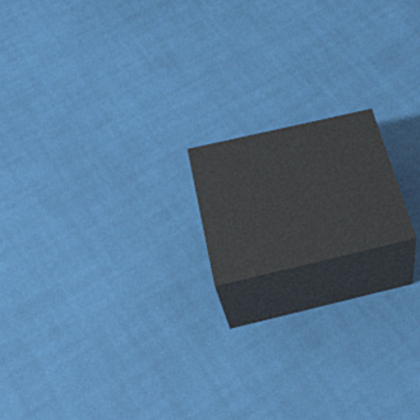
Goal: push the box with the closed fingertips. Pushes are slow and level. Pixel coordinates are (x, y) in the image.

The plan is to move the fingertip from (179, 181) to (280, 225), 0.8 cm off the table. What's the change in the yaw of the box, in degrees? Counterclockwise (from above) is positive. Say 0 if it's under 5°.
0
